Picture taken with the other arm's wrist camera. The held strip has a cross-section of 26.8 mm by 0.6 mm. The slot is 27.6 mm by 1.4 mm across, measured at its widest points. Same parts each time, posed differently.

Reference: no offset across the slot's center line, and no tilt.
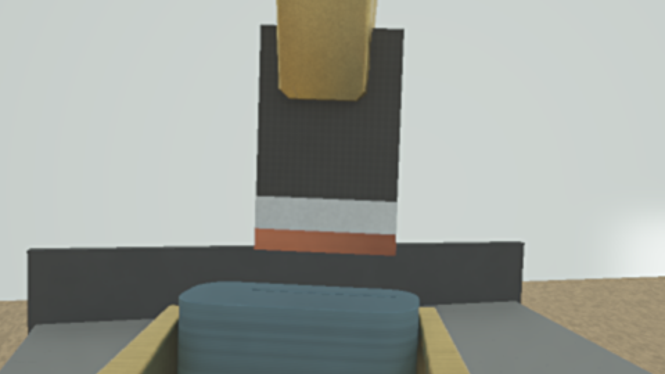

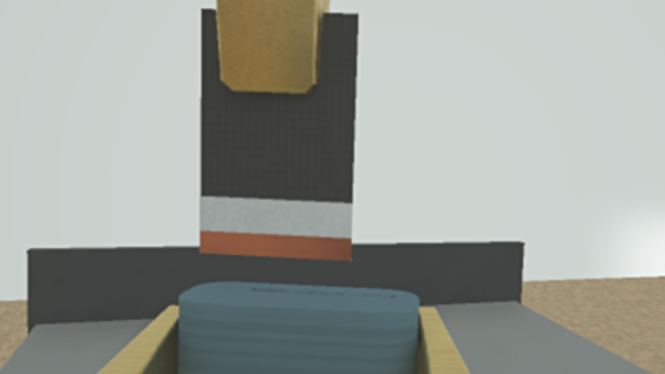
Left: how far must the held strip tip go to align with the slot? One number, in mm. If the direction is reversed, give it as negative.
-9

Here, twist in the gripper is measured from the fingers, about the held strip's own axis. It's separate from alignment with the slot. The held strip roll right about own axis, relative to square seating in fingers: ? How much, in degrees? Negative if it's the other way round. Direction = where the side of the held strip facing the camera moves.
0

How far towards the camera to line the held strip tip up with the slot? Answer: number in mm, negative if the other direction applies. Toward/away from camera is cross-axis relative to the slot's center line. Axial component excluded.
-7

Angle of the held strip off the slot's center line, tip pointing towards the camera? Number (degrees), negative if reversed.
-3

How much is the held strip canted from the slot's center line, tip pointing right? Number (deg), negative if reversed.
0

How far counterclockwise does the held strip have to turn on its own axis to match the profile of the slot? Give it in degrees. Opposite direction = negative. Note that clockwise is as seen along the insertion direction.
+1

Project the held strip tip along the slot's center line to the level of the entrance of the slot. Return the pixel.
(273, 301)

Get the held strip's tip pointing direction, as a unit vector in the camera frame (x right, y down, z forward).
[-0.04, 0.99, 0.11]

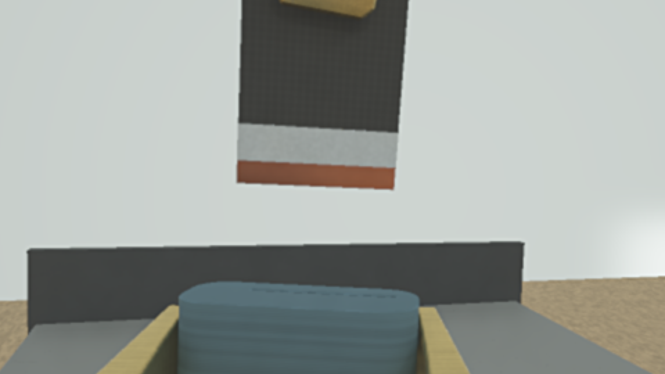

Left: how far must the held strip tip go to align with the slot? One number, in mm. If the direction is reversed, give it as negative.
-2

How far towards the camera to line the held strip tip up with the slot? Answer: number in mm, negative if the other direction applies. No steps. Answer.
-10

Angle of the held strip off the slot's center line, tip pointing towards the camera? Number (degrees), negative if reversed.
-8

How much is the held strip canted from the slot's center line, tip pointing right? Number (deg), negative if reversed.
-1

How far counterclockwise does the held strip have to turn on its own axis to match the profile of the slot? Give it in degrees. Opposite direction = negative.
-13

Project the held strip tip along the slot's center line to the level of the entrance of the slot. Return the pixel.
(313, 305)

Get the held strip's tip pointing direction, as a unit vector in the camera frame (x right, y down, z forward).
[-0.08, 0.98, 0.20]

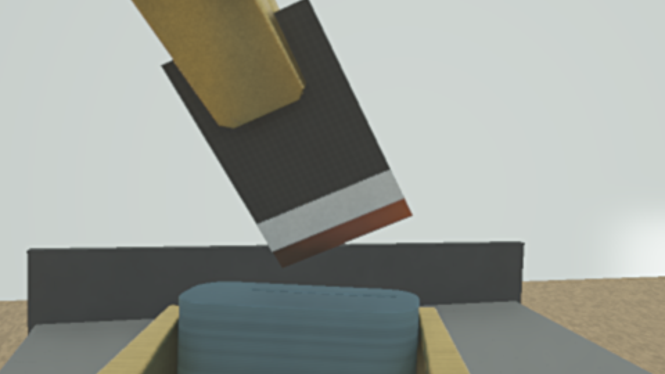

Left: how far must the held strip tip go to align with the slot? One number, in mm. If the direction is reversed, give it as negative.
+4

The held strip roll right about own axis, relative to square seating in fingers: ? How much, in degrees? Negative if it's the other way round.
0

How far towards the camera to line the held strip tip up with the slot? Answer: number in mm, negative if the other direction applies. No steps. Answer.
-2

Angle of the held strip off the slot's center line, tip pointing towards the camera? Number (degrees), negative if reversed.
-19

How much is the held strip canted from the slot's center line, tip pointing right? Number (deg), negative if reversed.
+28

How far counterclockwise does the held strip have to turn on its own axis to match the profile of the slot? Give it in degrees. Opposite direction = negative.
0

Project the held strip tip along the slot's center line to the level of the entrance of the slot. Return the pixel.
(344, 295)

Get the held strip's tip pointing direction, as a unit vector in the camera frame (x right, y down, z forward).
[0.40, 0.83, 0.38]

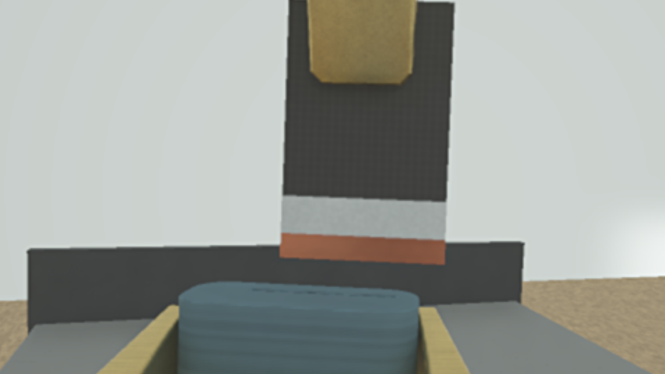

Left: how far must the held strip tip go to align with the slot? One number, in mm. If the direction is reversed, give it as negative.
+6

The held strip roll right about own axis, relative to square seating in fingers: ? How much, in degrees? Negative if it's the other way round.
0

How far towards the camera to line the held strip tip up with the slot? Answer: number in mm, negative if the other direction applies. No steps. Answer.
-17

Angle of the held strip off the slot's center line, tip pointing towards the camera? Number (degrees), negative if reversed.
+1

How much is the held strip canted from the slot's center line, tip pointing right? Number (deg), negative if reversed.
0

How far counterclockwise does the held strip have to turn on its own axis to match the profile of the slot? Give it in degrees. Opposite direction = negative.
0

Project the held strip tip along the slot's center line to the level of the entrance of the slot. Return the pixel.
(359, 316)

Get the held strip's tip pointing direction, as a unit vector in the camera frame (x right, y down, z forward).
[-0.04, 1.00, 0.03]

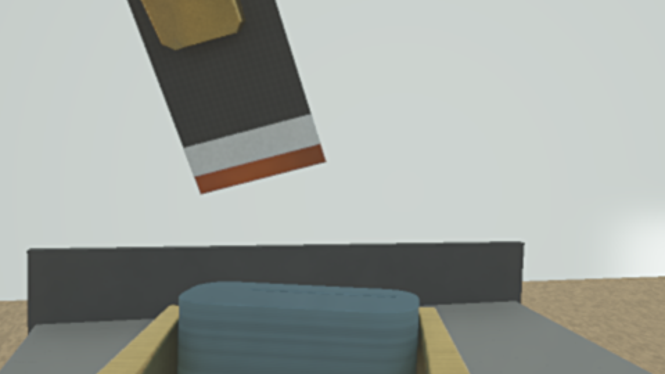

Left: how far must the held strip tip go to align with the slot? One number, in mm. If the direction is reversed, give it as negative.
-12

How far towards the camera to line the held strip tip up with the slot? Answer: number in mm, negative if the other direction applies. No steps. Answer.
+11

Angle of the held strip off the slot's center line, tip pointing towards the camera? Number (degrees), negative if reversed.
-11

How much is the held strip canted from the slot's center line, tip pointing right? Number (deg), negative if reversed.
+19

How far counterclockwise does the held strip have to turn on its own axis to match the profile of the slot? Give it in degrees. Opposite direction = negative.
0

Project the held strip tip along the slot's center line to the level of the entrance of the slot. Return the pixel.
(260, 280)

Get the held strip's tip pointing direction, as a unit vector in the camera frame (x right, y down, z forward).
[0.26, 0.92, 0.28]

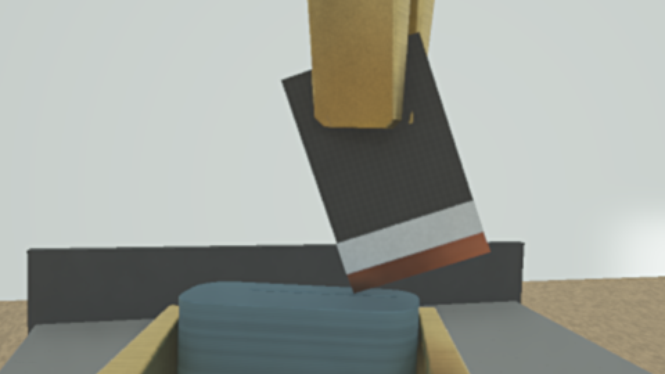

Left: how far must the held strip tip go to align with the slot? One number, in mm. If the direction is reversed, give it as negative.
+18

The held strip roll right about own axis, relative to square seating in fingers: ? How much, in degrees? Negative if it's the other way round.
+17

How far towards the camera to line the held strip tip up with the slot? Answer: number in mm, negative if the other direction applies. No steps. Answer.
-2

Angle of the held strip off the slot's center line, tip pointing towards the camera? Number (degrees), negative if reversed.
-1

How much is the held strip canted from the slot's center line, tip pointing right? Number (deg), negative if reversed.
+21

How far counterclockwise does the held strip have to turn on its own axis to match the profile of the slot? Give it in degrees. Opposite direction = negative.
+2

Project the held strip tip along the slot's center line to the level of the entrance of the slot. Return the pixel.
(420, 298)

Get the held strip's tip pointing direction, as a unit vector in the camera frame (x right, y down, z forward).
[0.31, 0.95, 0.08]

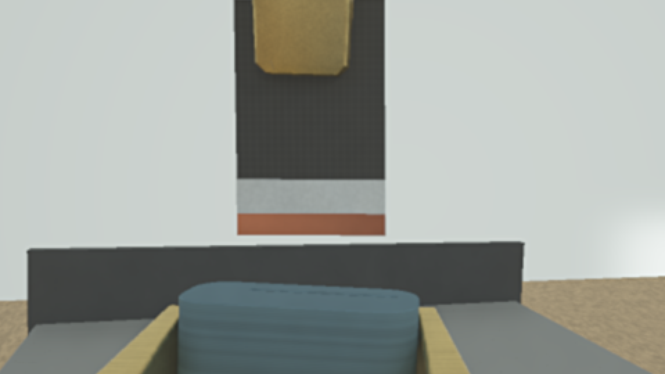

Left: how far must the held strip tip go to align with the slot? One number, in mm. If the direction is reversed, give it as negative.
-3

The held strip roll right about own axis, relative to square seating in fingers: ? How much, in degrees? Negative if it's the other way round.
0

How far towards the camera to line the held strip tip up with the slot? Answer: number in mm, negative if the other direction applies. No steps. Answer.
-5

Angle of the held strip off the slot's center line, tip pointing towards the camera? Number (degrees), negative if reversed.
0

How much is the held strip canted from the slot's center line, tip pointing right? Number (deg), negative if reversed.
+2

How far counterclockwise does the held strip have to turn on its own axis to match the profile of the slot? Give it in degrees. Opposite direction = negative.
0

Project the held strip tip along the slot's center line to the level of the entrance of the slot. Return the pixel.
(309, 298)

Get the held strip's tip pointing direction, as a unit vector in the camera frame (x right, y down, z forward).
[0.00, 1.00, 0.07]
